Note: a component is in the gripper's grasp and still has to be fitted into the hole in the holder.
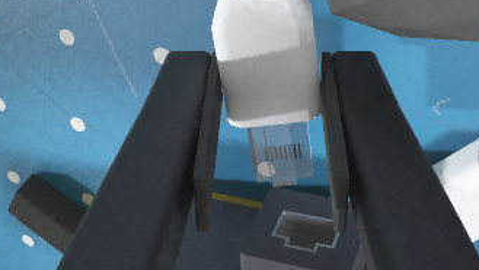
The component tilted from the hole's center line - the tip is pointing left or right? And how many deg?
Right, 7°
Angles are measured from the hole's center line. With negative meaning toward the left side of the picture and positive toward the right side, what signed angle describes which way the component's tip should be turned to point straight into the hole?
-7°
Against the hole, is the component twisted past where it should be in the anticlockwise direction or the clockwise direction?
anticlockwise
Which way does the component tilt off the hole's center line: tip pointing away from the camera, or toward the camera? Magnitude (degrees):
Toward, 2°
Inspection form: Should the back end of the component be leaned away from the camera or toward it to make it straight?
The back end should be leaned 2° toward the camera.
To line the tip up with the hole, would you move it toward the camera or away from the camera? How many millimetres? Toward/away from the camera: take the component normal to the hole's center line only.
Toward, 4.6 mm
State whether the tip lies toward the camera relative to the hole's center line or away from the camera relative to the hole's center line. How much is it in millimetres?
Away, 4.6 mm
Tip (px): (284, 170)
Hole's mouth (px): (307, 228)
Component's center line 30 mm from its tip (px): (265, 39)
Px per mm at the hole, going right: 4.8
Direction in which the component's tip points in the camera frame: [0.13, 0.89, 0.44]
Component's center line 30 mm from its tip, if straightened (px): (285, 41)
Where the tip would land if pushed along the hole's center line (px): (284, 214)
